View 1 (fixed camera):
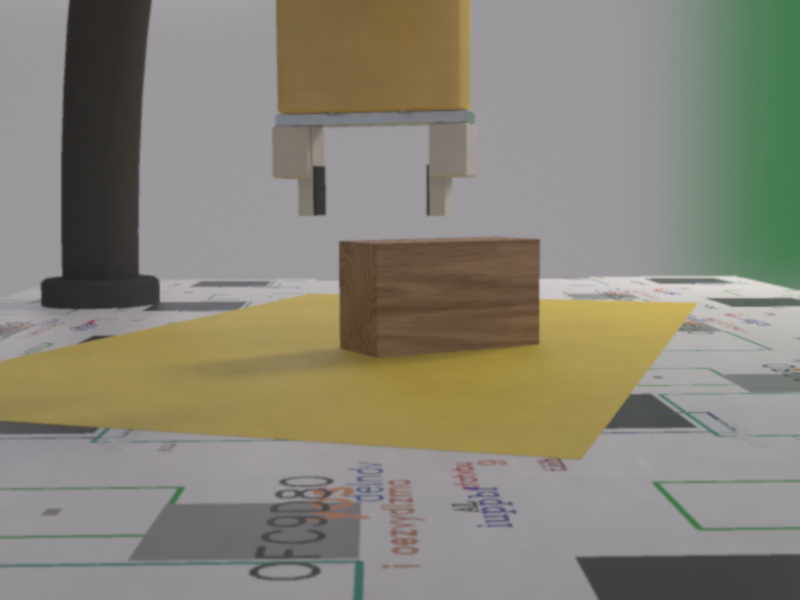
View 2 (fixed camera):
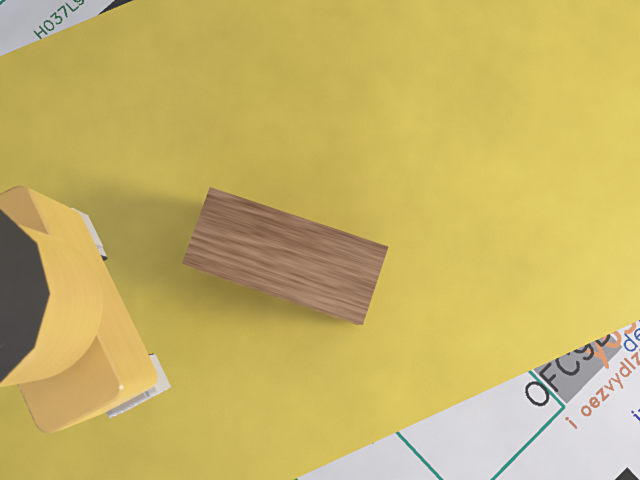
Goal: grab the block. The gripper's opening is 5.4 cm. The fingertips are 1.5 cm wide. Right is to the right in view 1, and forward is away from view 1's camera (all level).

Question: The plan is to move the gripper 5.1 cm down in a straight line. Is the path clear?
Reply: Yes
